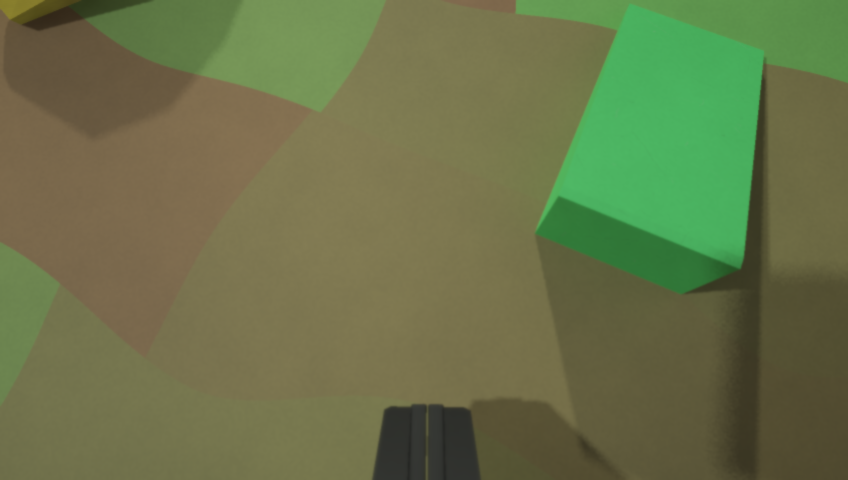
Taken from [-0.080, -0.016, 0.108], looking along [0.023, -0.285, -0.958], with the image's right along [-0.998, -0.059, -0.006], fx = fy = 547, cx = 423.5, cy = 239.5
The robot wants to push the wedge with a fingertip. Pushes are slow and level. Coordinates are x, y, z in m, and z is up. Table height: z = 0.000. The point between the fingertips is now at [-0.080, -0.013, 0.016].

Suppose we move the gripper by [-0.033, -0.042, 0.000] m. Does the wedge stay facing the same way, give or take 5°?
Yes
